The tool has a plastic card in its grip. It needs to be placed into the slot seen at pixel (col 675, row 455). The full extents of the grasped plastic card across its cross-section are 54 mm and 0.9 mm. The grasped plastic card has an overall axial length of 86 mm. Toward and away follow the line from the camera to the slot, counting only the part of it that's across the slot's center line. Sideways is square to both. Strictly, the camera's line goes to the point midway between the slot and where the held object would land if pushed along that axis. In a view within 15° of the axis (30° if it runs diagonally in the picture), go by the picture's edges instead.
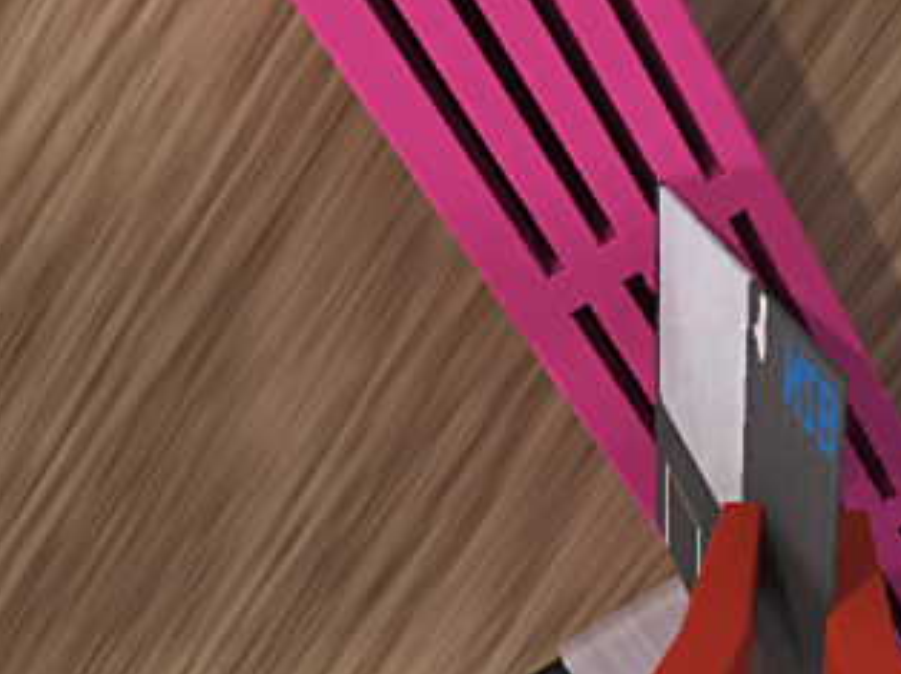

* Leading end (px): (658, 361)
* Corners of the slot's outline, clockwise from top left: (571, 313), (588, 303), (764, 576), (749, 585)
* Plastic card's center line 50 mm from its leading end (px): (737, 494)
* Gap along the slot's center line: 0.3 mm
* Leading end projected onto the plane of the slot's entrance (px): (658, 360)
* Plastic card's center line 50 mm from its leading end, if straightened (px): (734, 497)
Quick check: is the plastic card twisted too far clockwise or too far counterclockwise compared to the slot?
clockwise
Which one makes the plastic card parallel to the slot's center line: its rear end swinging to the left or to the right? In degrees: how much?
Left, 1°
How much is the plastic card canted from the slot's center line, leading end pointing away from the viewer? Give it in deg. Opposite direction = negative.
0
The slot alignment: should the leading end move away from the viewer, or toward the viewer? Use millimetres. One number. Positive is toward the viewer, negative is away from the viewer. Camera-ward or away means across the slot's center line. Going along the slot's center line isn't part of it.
-15.3
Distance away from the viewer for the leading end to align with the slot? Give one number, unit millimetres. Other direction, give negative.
15.3
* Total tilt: 1°
